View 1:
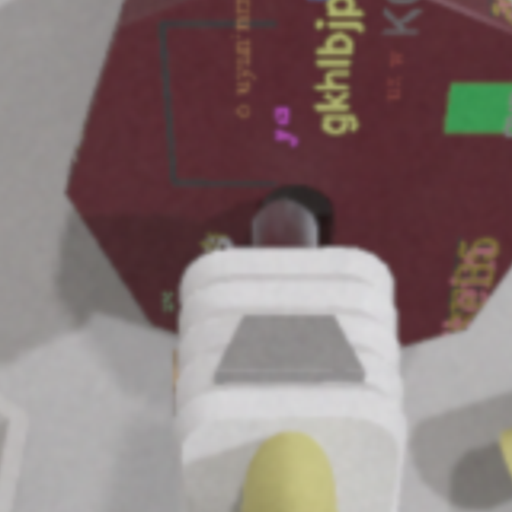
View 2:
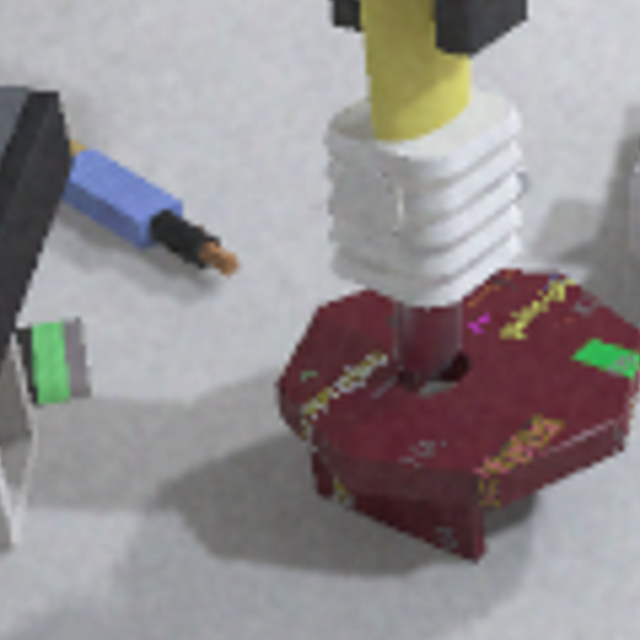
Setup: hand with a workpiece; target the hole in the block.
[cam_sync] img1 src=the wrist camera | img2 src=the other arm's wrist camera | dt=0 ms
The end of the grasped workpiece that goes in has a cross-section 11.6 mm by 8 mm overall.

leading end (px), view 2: [428, 364]
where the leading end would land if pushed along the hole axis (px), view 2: [428, 366]
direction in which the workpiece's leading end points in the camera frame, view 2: [-0.03, 0.93, 0.38]
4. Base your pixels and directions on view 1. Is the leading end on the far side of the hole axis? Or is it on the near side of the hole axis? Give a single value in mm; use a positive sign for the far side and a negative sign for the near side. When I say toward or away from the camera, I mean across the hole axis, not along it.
0
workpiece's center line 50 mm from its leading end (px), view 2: [421, 84]
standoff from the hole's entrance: 0 mm
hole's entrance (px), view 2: [434, 370]
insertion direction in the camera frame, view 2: [0.02, 0.92, 0.38]
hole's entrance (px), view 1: [295, 230]
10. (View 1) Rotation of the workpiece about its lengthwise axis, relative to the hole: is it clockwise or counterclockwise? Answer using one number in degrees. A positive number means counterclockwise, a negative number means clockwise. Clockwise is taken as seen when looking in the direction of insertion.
0
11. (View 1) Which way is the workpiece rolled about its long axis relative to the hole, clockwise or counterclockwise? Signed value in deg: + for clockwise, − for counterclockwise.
0
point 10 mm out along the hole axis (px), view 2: [430, 318]
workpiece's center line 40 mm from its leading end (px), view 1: [288, 463]
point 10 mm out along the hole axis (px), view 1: [294, 283]
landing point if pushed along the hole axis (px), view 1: [283, 227]
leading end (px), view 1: [283, 229]
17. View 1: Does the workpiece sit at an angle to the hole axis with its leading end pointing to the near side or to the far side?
far side
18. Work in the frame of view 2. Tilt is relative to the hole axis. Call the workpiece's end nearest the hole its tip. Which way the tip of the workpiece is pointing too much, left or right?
It points too much to the left.
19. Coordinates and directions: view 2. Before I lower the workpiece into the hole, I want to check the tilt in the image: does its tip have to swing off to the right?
Yes
